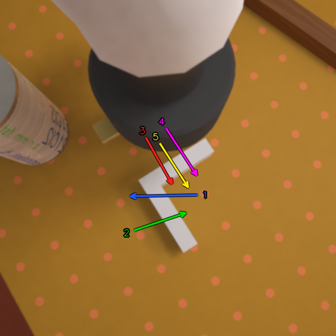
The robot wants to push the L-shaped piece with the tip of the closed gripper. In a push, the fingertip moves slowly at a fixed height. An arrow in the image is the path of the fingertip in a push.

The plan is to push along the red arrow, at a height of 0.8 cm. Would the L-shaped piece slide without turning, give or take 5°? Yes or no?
Yes

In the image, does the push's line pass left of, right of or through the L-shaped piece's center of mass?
Through it

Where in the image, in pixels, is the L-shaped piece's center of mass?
(174, 190)
